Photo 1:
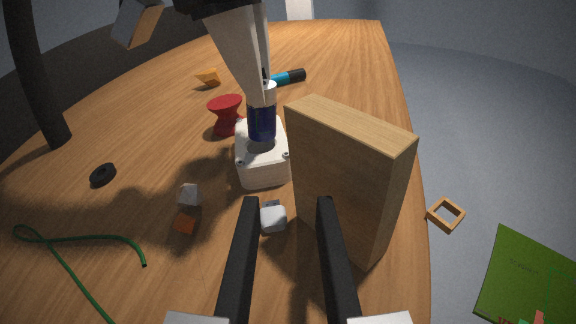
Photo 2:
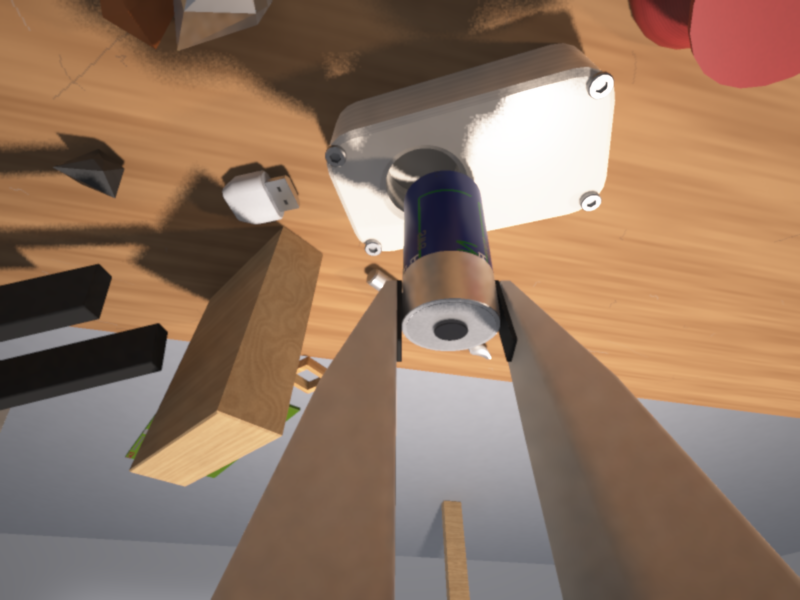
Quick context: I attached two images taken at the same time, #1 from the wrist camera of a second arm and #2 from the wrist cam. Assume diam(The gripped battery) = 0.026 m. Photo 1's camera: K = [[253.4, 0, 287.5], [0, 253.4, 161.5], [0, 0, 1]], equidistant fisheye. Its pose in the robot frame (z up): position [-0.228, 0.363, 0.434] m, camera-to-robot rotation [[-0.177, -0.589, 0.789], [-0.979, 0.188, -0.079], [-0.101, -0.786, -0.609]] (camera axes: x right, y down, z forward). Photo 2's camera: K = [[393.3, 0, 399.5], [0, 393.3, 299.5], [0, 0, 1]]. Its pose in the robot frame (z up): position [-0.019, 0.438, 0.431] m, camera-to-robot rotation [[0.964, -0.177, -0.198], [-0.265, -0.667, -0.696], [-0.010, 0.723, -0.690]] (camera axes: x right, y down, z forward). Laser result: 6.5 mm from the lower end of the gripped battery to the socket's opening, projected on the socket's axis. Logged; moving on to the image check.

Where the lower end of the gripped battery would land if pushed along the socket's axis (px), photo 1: (263, 140)
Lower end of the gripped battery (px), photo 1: (262, 134)

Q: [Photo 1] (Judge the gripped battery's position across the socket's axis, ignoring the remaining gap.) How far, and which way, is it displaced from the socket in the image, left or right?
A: 3 mm right

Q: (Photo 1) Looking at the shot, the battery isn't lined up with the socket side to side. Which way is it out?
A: Right
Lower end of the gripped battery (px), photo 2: (442, 202)
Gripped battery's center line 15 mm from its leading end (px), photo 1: (261, 120)
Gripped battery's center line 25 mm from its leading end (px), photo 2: (446, 257)

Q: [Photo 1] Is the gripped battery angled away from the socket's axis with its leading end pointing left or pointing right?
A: Left
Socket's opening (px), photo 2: (423, 187)
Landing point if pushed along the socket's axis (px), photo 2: (441, 192)
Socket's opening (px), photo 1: (260, 144)
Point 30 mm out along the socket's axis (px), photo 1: (254, 115)

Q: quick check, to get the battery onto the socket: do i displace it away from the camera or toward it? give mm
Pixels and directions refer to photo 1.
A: toward the camera, 5 mm

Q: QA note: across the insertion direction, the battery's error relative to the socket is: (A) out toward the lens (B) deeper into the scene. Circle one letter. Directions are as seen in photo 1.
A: B

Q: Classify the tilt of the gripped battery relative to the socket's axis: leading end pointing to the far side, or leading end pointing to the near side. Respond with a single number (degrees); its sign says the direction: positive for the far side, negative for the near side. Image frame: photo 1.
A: 3
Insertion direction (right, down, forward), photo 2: [0.01, -0.72, 0.69]

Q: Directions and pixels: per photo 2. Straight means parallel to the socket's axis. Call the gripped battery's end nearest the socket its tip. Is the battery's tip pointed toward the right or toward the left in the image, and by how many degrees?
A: Toward the right, 2°

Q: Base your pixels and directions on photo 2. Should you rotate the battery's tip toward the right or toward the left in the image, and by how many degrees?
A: Toward the left, 2°
